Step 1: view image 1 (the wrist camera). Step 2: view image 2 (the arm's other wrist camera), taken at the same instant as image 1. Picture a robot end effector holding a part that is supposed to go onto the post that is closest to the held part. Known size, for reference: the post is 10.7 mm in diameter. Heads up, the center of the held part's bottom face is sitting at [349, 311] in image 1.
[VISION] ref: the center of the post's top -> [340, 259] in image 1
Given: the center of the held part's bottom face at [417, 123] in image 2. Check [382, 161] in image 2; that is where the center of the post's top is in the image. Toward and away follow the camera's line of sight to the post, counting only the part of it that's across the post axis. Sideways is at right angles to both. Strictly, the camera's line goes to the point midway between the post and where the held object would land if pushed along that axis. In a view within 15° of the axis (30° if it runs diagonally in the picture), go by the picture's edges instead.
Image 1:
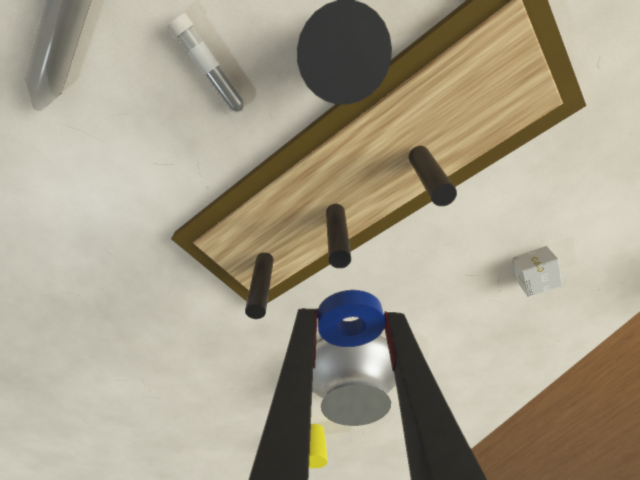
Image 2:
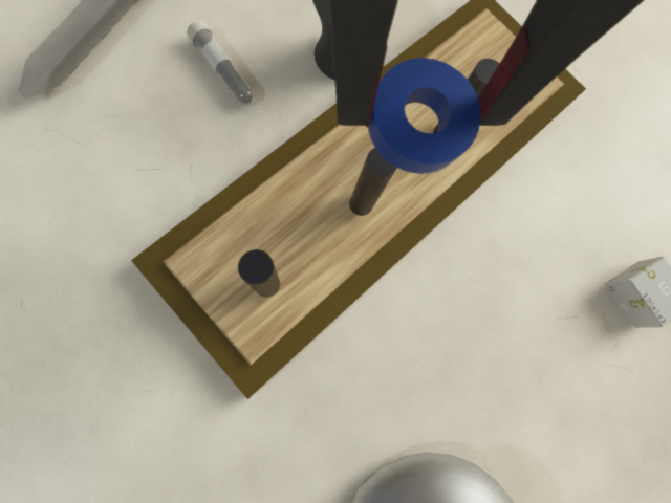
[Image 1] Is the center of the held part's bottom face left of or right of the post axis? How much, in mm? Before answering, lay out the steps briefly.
Leading end at [349, 311], post at [340, 259]
Gap along the axis ≈ 30.0 mm
Pushed straight on, it lands at [344, 265]
Its miss has a component of 3.8 px right
Scale that way ≈ 2.16 px/mm
Offset = 3.8 / 2.16 = 1.8 mm
So: right, 1.8 mm

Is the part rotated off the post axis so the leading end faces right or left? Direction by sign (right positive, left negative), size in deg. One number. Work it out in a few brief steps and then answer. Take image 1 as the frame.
Leading end at [349, 311]
10 mm back along its center line: [352, 332]
If it were straight, that would be at [351, 330]
The difference has a component of 0.6 px right
At about 2.65 px/mm, that's 0.6 / 2.65 = 0.2 mm
Its tail end leans asin(0.2 / 10) = 1° that way, so its leading end points left
So: -1

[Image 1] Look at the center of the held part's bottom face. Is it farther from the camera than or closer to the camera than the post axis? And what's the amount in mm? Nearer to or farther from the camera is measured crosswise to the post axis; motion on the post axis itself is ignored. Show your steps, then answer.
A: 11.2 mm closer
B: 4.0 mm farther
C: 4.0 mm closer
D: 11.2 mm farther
Image 1: leading end at [349, 311], post at [340, 259]
Image 2: leading end at [417, 123], post at [382, 161]
Let g be the gap along the axis, d the offset away from image 1's camera, and s the offset to the right in image 1
s ≈ 1.8 mm
In image 1 it looks 21.2 mm out along the axis: 0.6 g + 0.8 d - 0.01 s = 21.2
In image 2 it looks 11.9 mm out along the axis: 0.46 g - 0.71 d + 0.53 s = 11.9
Solving: g = 30.0 mm, d = 4.0 mm
So: B

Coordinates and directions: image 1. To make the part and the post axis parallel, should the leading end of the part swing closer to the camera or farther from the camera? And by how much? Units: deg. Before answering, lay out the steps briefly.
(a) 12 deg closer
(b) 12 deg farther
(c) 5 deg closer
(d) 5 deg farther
Leading end at [349, 311]
10 mm back along its center line: [352, 332]
If it were straight, that would be at [351, 330]
The difference has a component of 1.6 px farther from the camera
At about 1.83 px/mm, that's 1.6 / 1.83 = 0.9 mm
Its tail end leans asin(0.9 / 10) = 5° that way, so its leading end points closer to the camera
So: d

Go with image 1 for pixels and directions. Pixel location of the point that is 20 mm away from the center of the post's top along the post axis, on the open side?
[342, 288]

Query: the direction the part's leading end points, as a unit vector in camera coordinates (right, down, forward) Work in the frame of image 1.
[-0.04, -0.62, 0.78]

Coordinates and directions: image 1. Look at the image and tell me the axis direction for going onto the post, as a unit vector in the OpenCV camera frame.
[-0.01, -0.56, 0.83]

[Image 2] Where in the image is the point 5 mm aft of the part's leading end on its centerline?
[424, 114]

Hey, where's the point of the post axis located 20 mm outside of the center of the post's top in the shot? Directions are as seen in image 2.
[397, 130]

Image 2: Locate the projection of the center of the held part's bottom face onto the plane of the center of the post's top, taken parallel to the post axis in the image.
[390, 171]

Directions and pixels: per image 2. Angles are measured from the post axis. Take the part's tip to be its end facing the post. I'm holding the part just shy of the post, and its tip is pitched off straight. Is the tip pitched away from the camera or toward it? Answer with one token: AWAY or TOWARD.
AWAY

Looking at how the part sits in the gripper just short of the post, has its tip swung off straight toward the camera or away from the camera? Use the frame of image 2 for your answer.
Its tip has swung 3° away from the camera.
